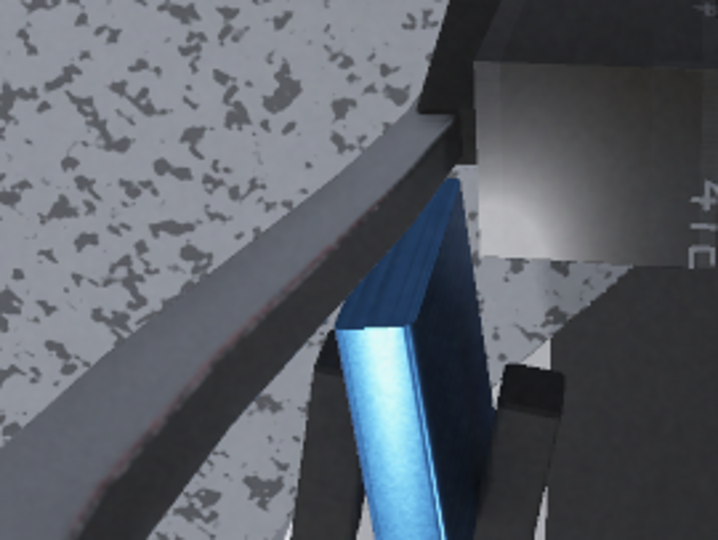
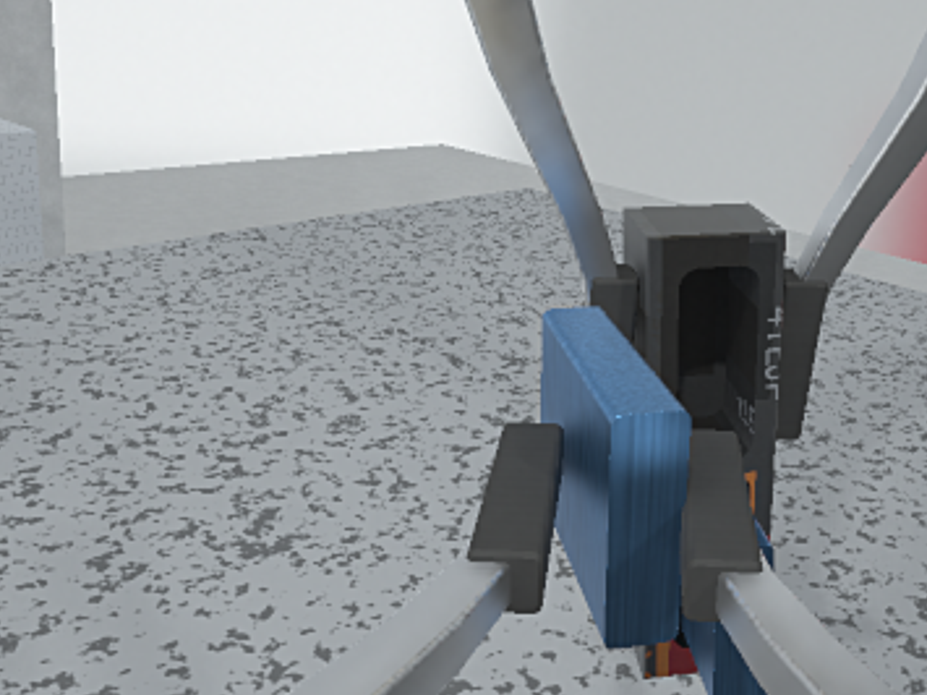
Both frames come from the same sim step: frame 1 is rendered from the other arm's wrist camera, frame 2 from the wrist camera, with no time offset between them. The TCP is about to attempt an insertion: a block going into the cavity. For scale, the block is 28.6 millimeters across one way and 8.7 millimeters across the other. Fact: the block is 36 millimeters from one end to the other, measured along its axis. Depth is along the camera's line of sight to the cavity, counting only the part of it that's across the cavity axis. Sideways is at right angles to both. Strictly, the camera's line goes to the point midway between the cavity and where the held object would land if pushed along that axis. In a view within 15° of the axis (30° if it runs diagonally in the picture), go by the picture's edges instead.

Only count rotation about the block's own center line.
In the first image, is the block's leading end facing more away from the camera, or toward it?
Toward

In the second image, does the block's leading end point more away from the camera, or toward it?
Away

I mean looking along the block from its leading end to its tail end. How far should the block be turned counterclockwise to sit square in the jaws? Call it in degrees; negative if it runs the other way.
0
